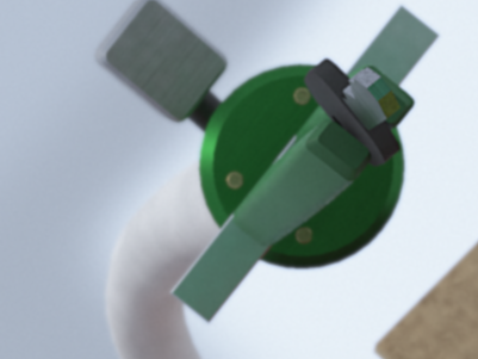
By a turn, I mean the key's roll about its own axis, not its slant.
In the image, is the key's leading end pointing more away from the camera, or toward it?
toward
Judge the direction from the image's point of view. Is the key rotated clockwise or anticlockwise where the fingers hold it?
clockwise
